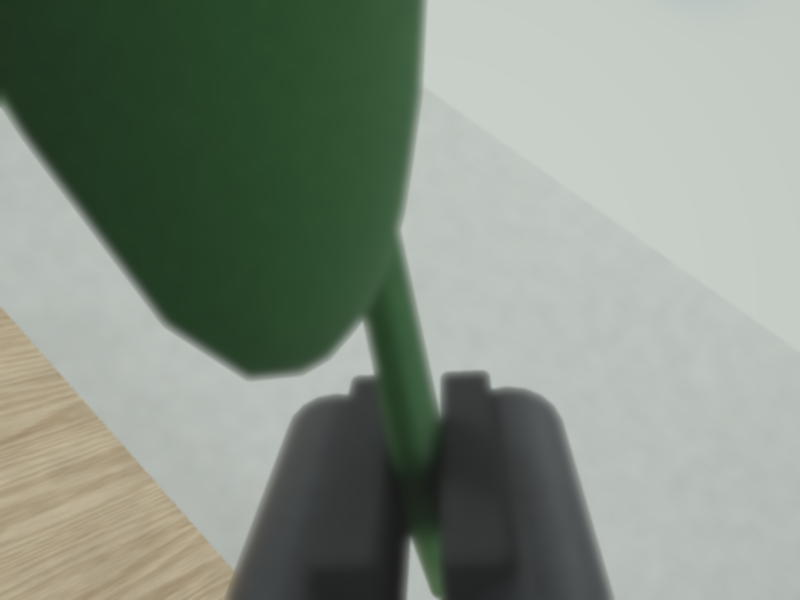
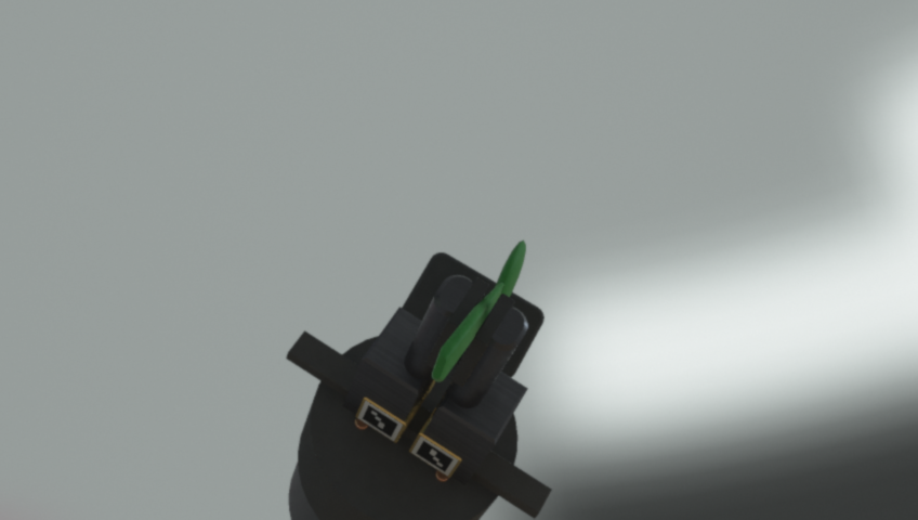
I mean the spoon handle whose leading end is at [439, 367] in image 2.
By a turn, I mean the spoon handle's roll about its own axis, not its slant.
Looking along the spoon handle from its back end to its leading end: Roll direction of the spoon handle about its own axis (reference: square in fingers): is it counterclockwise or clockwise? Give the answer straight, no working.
Clockwise

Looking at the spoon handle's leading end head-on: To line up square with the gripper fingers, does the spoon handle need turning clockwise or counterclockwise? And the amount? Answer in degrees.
Clockwise, 11.2 deg

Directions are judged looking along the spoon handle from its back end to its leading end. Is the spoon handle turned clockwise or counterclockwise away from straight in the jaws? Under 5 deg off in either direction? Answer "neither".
Clockwise
